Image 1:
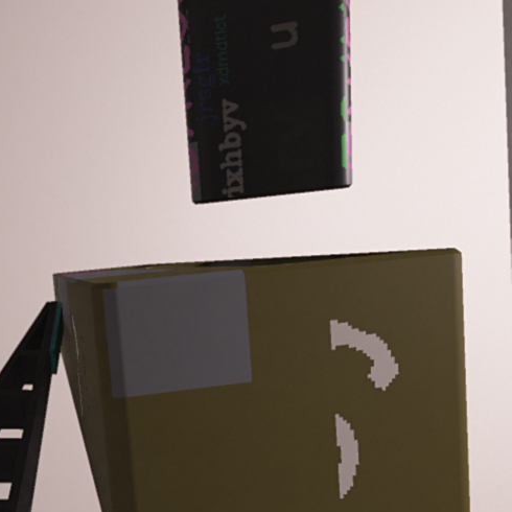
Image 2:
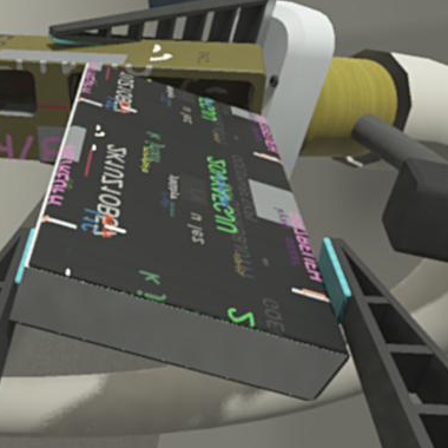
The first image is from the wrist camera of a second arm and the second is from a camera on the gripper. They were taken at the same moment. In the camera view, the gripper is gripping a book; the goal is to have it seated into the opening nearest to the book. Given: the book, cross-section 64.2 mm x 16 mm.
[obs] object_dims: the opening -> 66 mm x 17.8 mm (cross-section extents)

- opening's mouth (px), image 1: (230, 262)
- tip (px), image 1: (243, 198)
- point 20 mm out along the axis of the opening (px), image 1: (222, 144)
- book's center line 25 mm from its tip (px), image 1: (234, 30)
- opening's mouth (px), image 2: (158, 100)
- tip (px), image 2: (172, 110)
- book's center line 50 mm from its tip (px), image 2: (174, 186)
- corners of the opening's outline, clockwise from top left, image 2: (66, 72), (255, 81), (249, 129), (69, 118)
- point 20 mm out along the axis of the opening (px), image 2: (152, 123)
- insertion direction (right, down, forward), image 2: [0.17, -0.54, 0.82]
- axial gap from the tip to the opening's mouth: 10.0 mm
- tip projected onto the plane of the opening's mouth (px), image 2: (174, 99)
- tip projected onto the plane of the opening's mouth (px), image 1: (247, 261)

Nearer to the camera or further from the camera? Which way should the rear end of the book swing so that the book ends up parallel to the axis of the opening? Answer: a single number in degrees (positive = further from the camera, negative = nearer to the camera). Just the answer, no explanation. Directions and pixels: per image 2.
0

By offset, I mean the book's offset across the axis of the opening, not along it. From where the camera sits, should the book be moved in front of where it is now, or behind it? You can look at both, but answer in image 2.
behind

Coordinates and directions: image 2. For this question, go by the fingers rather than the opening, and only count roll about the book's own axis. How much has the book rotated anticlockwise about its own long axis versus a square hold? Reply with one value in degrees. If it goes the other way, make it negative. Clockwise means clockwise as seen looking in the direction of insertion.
-18

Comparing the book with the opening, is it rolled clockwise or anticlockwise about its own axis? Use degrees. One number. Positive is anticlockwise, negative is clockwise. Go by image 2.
-18

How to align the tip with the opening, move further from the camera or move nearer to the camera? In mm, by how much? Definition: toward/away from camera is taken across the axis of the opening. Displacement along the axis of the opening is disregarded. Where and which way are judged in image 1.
further, 5.1 mm

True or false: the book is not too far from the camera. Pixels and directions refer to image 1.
True

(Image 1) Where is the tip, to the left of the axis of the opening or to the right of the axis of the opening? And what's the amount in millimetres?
right, 2.7 mm
